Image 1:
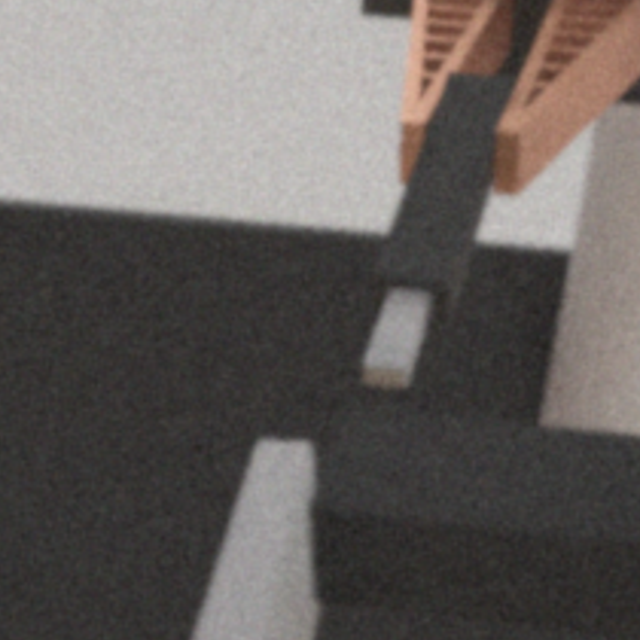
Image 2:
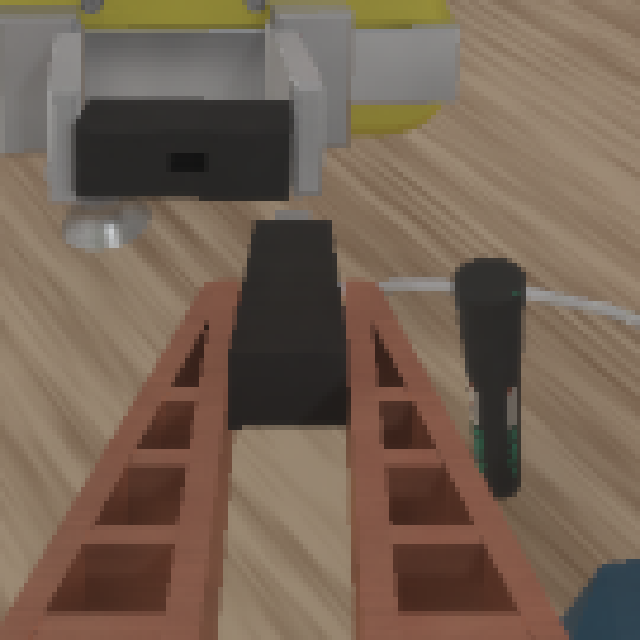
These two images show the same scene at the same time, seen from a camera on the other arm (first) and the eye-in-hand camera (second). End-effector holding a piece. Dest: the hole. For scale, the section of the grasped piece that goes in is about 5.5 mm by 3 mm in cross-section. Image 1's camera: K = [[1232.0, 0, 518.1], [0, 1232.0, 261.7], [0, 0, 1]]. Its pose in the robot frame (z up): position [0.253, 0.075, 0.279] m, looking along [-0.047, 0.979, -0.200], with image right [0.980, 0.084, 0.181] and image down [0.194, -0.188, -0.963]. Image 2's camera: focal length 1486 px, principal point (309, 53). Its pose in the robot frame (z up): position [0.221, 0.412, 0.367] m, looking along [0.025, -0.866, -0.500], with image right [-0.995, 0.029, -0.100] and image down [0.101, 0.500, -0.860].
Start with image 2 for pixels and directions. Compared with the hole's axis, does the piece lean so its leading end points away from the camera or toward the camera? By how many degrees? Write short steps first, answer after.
If it were straight, the piece would be seen about 21° from end-on
It's seen about 13° from end-on
Its tail end leans 21 - 13 = 8° toward the camera, so its leading end points away from the camera
Answer: 8° away
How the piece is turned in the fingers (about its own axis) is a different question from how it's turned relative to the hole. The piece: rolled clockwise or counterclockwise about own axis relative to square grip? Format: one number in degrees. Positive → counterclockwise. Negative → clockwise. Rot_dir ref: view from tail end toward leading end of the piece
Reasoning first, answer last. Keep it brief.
Across its leading end, its midline runs from (275, 218) to (311, 218)
Square in the fingers, that would run from (275, 218) to (311, 218)
So it's rolled about 0°
Answer: 0
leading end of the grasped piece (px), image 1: (384, 376)
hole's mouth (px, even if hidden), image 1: (502, 458)
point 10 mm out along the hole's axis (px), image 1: (514, 409)
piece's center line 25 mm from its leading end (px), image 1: (422, 265)
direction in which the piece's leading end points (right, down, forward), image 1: [-0.13, 0.56, -0.82]
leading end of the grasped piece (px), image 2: (293, 218)
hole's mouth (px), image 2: (187, 162)
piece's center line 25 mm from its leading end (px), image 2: (292, 258)
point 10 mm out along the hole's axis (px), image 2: (182, 182)
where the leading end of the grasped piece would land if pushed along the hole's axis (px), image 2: (294, 178)
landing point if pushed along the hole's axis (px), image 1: (348, 460)
